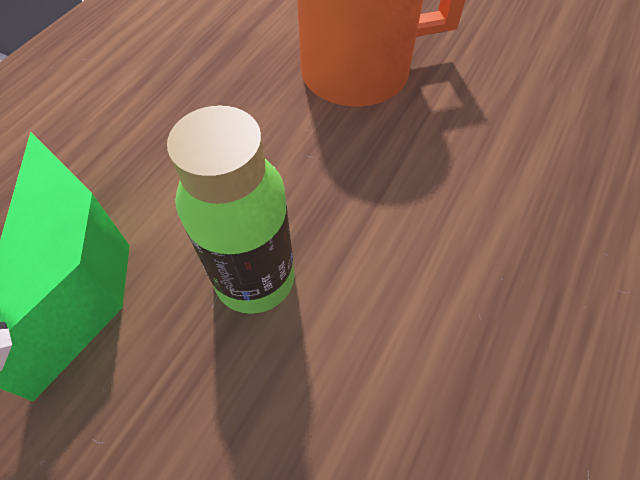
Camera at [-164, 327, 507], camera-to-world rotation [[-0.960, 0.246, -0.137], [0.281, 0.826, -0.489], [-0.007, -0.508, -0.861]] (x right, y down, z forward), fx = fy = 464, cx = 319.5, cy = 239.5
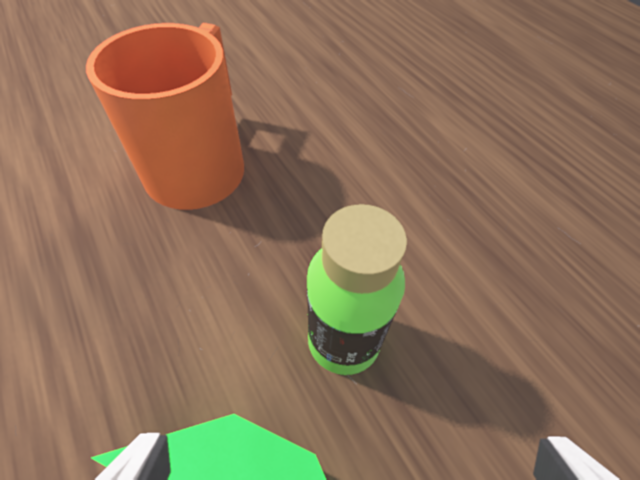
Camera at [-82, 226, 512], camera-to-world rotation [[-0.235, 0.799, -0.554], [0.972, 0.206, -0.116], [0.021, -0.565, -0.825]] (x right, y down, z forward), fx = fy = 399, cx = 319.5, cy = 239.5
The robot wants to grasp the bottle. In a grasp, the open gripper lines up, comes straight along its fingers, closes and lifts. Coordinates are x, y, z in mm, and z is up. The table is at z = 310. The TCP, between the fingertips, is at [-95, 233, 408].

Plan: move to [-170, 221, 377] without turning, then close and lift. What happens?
It's held firmly, and lifts cleanly.

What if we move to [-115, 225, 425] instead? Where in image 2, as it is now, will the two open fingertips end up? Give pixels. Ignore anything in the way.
[158, 336] and [529, 341]

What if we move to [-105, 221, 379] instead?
[177, 419] and [450, 421]

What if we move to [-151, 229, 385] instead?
[247, 286] and [483, 289]

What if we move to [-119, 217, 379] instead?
[184, 371] and [440, 373]

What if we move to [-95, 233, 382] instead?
[197, 464] and [492, 466]

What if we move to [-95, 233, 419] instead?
[155, 445] and [559, 449]
